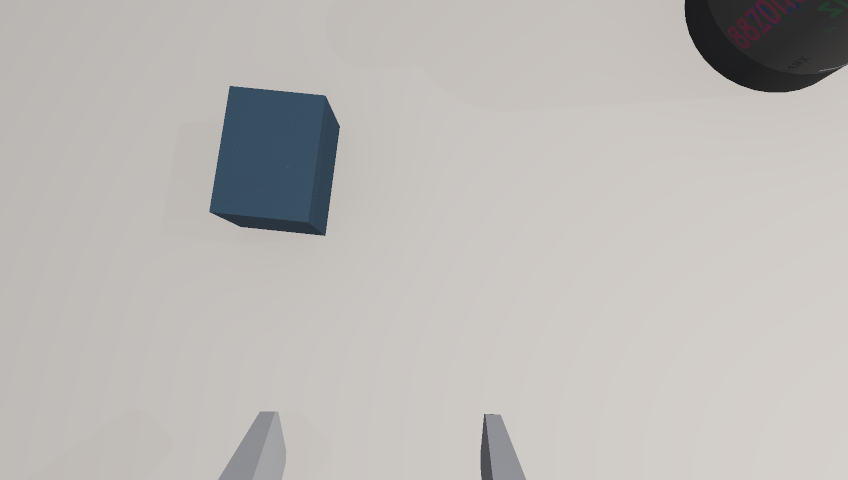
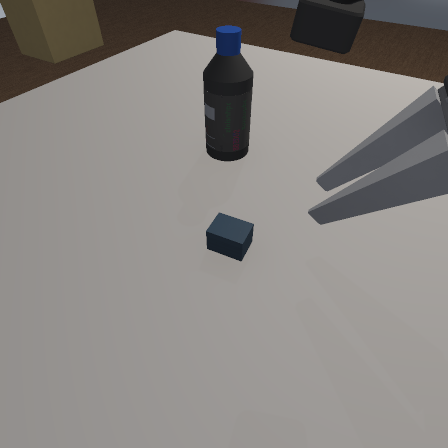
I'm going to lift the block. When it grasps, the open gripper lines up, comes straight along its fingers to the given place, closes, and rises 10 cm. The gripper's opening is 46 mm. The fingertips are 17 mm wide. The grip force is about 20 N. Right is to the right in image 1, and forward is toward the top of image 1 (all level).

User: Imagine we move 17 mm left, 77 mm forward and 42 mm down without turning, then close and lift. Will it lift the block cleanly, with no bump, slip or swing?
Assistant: No.

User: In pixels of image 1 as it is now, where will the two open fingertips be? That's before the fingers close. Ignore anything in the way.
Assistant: (273, 159) and (414, 160)

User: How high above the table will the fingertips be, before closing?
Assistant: 12 mm
